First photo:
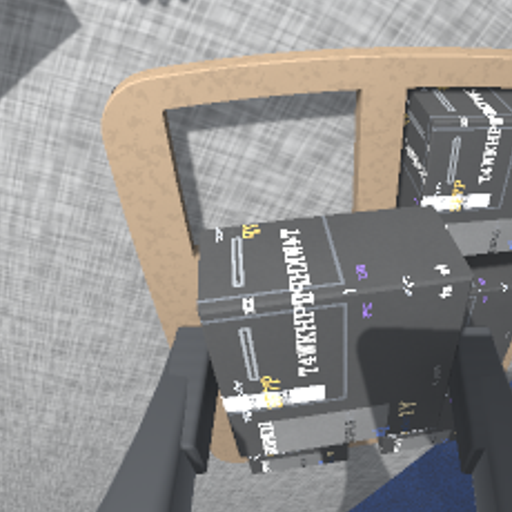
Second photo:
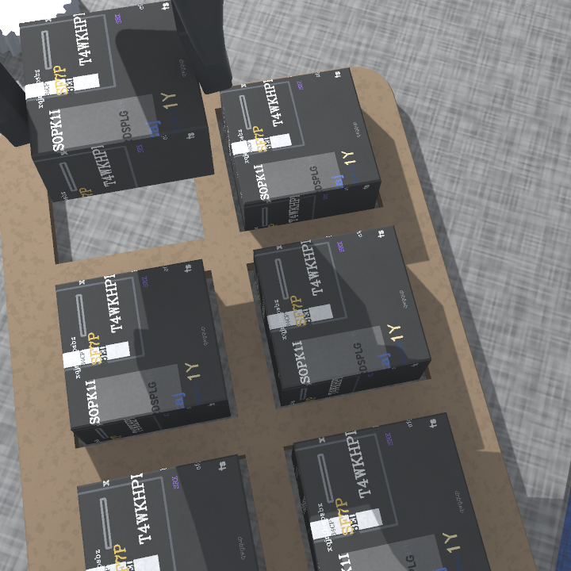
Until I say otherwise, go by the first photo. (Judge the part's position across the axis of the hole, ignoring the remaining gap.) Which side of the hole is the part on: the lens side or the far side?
the far side
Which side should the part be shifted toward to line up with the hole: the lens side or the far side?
the lens side
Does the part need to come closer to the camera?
Yes.
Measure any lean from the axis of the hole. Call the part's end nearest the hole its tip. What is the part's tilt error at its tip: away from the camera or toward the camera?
The tip is off by 4° away from the camera.
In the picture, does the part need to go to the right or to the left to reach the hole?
It needs to go to the left.
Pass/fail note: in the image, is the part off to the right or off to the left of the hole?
Off to the right
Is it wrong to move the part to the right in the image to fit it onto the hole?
Yes
